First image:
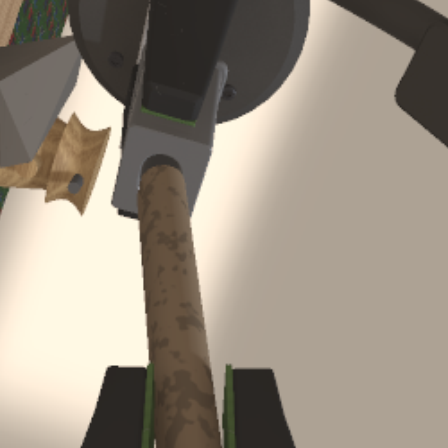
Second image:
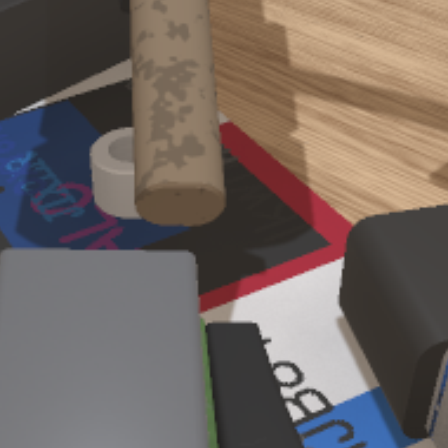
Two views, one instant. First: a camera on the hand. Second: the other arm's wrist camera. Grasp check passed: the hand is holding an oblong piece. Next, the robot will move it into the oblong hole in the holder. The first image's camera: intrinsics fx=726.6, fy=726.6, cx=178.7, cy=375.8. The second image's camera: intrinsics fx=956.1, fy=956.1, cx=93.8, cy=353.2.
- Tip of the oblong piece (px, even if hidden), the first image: (160, 189)
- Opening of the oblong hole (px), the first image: (159, 178)
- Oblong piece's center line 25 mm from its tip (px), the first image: (169, 275)
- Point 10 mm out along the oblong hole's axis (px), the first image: (154, 204)
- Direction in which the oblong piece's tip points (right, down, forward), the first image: [-0.08, -0.79, 0.61]
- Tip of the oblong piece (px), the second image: (180, 207)
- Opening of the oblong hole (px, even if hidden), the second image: (97, 306)
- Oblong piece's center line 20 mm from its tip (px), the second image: (174, 102)
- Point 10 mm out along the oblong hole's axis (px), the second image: (99, 252)
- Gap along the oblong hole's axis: 19.7 mm
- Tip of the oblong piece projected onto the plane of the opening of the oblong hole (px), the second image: (186, 308)
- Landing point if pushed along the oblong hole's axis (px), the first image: (170, 138)
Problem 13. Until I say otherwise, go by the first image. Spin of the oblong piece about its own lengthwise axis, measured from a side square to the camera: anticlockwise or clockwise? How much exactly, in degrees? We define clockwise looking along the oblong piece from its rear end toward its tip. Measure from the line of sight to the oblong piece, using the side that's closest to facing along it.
Clockwise, 16°
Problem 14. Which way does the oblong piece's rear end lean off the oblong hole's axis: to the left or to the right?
Right
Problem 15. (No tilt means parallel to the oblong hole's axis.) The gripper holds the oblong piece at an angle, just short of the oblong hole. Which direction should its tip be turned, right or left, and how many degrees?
Right, 11 degrees
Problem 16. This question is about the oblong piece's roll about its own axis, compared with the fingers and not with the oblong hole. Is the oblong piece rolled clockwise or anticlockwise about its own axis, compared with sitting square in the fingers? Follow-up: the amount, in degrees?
Clockwise, 12°
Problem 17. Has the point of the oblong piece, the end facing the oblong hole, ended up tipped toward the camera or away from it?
Toward the camera
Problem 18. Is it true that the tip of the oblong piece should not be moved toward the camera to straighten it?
Yes
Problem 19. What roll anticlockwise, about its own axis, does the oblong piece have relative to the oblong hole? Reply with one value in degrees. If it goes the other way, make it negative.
2
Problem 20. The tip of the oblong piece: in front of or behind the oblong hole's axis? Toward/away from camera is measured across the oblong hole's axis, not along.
In front
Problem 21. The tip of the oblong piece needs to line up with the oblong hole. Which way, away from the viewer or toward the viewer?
Away
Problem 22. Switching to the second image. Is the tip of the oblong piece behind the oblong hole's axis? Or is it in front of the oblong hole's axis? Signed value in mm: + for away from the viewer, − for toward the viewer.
0.5
